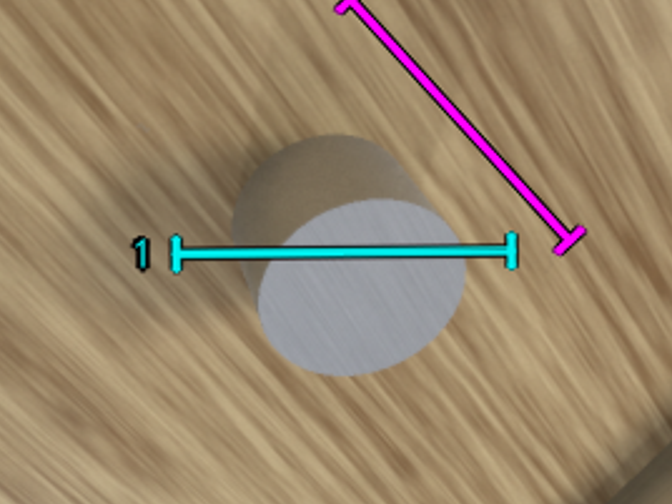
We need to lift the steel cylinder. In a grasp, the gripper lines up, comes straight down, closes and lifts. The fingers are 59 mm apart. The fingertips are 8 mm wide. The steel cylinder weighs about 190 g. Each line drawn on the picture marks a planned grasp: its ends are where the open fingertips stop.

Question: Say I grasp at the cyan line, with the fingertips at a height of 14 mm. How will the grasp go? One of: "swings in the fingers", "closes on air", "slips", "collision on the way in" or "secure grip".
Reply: secure grip
